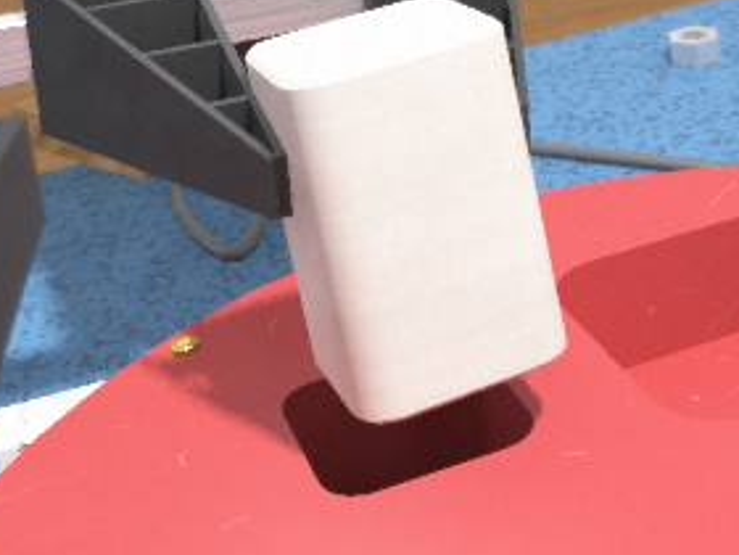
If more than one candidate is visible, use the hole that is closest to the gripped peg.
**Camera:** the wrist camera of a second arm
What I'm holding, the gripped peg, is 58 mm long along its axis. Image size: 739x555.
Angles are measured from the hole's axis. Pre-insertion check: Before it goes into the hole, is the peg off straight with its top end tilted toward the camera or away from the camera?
Its top end is tilted 5.6° away from the camera.
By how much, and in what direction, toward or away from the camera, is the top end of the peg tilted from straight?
5.6° away from the camera
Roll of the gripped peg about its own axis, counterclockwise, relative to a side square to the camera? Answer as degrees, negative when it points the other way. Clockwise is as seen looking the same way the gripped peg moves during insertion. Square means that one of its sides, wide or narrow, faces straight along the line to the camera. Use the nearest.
14.0
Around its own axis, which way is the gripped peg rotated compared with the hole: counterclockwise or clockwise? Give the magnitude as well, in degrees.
0.0°
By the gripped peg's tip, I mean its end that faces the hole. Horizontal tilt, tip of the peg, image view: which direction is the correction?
Left
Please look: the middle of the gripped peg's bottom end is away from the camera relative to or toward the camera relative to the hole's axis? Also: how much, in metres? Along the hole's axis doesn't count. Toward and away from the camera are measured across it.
Toward, 0.003 m
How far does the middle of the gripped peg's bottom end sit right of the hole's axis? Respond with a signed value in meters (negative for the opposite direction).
0.007
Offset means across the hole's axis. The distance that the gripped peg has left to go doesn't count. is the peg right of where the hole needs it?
yes
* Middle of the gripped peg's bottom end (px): [438, 354]
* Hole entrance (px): [405, 413]
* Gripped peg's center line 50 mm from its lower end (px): [379, 81]
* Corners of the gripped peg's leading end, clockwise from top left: [313, 354], [496, 289], [573, 355], [370, 432]
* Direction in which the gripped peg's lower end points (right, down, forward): [0.19, 0.97, 0.17]
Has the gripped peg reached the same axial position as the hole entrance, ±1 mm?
No
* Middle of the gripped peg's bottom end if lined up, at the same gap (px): [397, 352]
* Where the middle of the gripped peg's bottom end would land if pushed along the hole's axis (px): [446, 416]
